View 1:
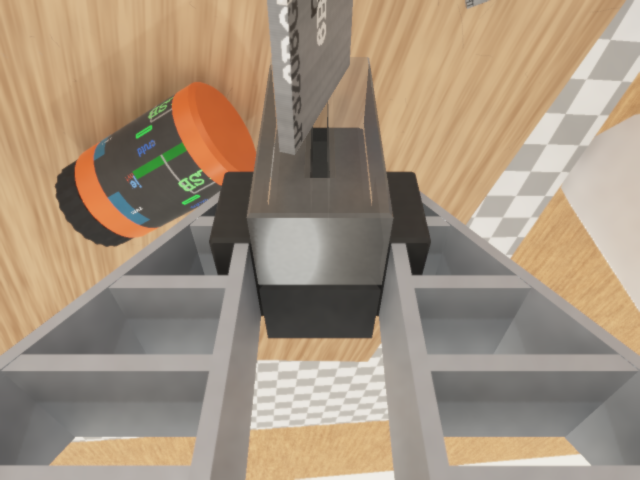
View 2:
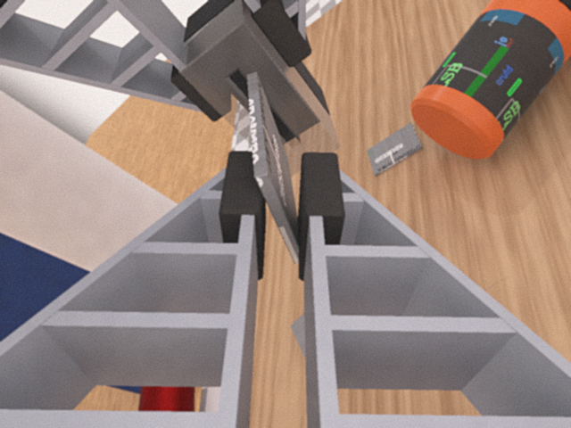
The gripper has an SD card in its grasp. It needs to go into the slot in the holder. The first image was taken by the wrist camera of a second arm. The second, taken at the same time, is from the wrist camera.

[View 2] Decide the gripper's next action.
Turn the SD card 19° counterclockwise, as seen from its tail end. Then push it straight in.
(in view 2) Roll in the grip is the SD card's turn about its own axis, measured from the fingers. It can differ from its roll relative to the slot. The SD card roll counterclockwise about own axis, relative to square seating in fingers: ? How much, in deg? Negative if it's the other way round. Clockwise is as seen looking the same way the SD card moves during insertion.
17
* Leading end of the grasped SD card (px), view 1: (318, 104)
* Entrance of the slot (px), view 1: (320, 119)
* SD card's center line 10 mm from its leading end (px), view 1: (318, 34)
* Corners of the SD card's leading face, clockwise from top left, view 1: (337, 64), (349, 66), (295, 156), (279, 152)
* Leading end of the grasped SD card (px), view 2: (269, 120)
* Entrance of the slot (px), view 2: (267, 114)
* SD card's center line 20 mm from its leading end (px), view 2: (276, 178)
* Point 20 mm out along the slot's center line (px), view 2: (275, 170)
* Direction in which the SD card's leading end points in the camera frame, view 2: [-0.10, -0.72, 0.68]
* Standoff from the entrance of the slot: 2.5 mm
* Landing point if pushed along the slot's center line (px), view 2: (268, 113)
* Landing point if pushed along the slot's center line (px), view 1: (318, 119)
